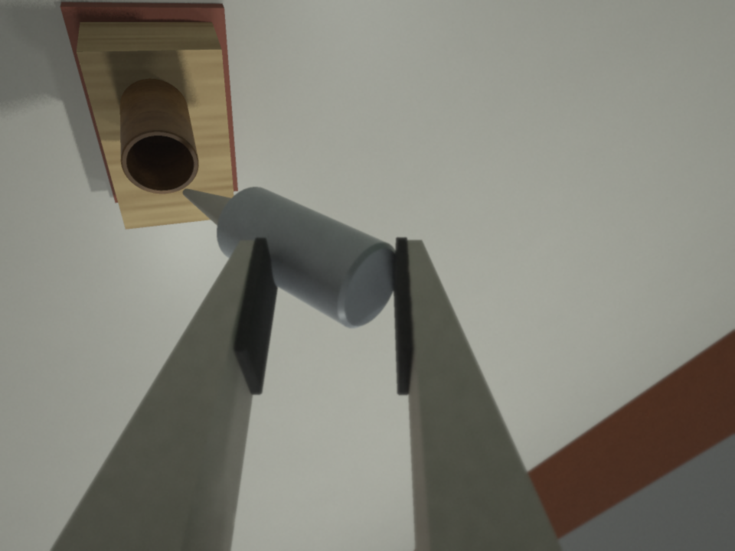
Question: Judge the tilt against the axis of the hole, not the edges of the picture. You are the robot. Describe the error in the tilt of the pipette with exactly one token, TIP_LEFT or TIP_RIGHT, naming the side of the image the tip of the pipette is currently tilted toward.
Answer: TIP_LEFT
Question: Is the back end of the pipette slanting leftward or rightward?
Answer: It slants rightward.
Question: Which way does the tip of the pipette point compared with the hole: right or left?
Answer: Left
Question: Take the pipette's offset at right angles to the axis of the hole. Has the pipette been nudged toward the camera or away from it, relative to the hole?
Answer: Away from it
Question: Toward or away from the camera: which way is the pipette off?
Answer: Away from the camera
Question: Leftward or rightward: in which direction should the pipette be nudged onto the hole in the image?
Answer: Leftward
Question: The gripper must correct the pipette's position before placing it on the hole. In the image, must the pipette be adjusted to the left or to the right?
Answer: To the left
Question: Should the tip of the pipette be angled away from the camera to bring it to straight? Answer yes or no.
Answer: no
